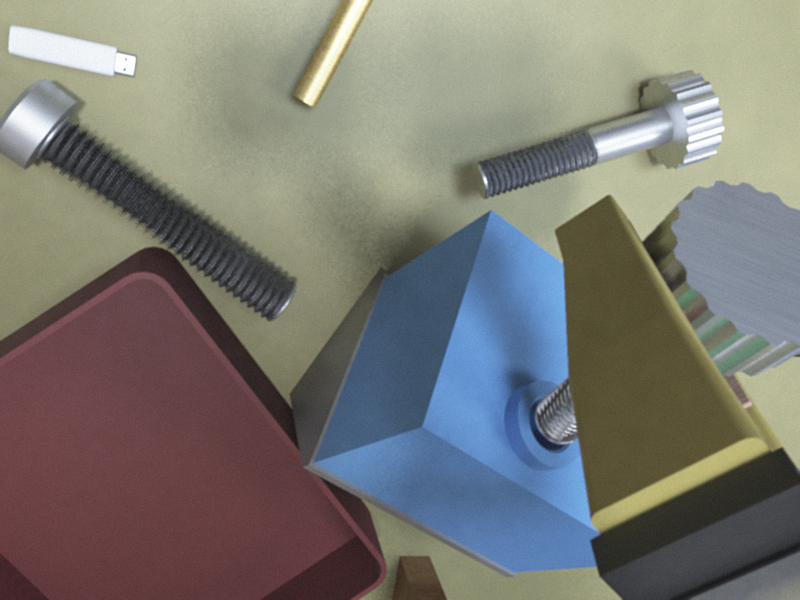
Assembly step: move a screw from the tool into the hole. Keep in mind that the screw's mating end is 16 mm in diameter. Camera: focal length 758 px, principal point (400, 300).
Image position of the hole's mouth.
(551, 423)
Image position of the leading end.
(557, 420)
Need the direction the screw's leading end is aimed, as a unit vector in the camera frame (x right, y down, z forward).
[-0.23, 0.46, 0.86]
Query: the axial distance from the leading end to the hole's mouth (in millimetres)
6.4
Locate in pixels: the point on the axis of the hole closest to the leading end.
(565, 419)
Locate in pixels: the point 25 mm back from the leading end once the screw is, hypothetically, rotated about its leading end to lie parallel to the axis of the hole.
(619, 403)
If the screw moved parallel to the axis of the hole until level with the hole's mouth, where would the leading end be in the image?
(543, 424)
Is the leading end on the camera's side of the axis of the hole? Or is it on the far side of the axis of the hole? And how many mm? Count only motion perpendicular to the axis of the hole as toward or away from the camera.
3.6 mm to the camera's side
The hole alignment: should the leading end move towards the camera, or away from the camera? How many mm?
3.6 mm away
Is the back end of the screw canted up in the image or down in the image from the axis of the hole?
Up
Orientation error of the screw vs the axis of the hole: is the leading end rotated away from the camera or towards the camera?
Away
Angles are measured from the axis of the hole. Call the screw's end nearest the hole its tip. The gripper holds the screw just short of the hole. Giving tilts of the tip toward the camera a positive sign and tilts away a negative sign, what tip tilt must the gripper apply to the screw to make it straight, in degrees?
+17.0°
